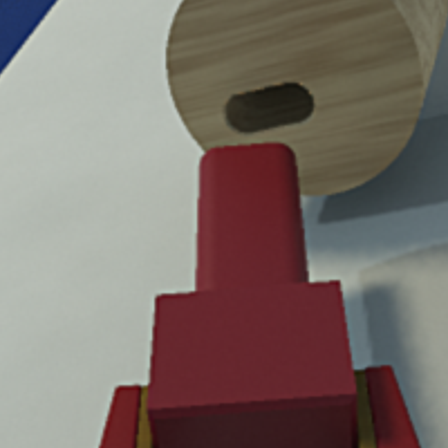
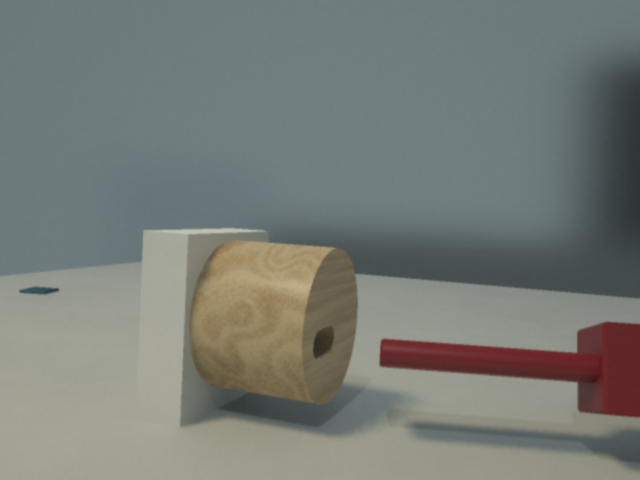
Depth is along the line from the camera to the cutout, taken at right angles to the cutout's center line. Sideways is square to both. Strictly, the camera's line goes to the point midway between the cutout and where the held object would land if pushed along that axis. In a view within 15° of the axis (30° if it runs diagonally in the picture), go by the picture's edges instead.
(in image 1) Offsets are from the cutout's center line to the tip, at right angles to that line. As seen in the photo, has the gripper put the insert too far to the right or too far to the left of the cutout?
It has put it too far to the right.
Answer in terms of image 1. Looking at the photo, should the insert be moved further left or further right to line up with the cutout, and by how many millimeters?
Further left, 0.8 mm
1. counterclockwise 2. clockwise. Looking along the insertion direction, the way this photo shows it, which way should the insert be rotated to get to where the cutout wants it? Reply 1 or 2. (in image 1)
1
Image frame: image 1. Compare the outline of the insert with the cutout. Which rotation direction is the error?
Clockwise
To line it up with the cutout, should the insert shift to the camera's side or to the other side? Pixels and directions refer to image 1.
the camera's side
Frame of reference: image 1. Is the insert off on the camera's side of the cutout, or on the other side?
the other side
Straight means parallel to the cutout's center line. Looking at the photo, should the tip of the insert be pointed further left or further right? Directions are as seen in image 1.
It should be pointed further right.
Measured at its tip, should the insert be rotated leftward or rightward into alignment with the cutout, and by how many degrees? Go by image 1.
Rightward, 12.0°
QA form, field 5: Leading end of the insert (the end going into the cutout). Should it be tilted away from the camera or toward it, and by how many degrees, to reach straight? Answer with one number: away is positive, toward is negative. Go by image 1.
-11.0°
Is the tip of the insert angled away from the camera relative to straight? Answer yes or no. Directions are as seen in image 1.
yes
